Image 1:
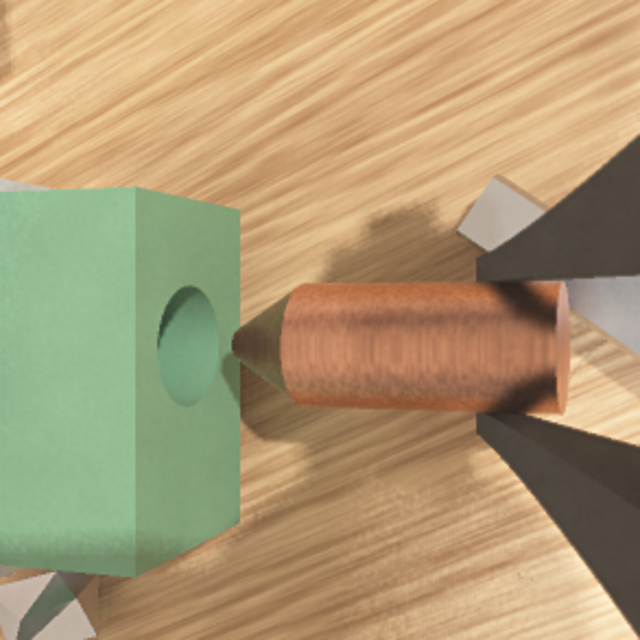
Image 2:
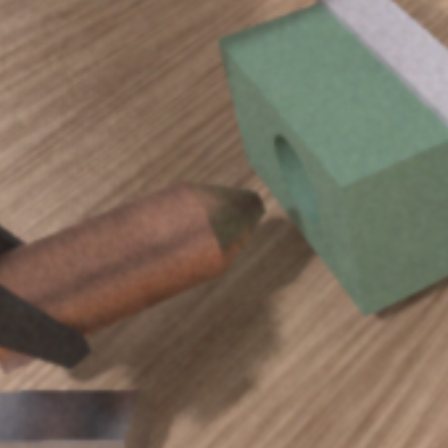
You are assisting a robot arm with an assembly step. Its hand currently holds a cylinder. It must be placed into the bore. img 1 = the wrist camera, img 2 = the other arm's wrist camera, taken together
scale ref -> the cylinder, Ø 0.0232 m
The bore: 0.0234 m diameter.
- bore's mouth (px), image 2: (296, 180)
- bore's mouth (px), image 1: (190, 346)
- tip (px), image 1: (238, 344)
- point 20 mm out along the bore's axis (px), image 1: (286, 347)
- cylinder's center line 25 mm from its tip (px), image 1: (362, 345)
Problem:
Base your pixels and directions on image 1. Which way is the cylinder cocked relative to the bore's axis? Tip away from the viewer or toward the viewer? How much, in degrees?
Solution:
0°
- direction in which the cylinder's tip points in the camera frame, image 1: [-0.96, 0.00, 0.27]
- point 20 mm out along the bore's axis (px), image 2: (215, 215)
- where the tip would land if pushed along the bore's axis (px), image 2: (298, 185)
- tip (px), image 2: (260, 202)
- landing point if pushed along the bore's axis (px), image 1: (193, 343)
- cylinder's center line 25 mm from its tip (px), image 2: (155, 247)
